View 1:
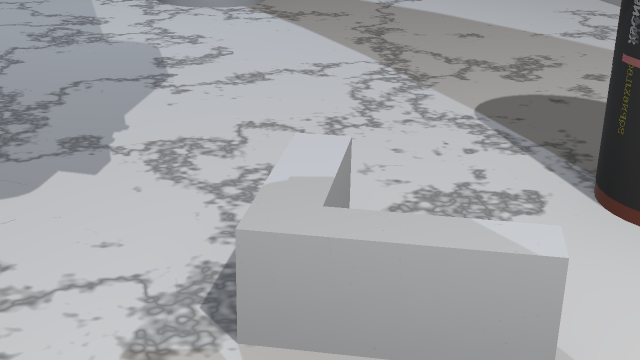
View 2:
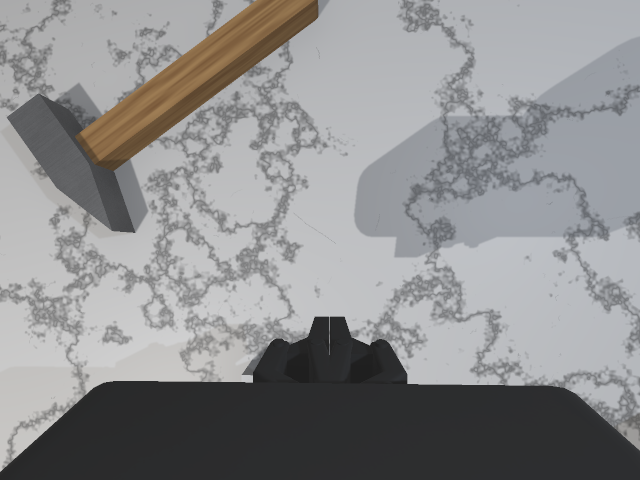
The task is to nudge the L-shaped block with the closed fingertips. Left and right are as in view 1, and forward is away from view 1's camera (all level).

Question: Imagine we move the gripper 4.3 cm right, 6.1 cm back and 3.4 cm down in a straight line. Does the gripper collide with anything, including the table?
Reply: No
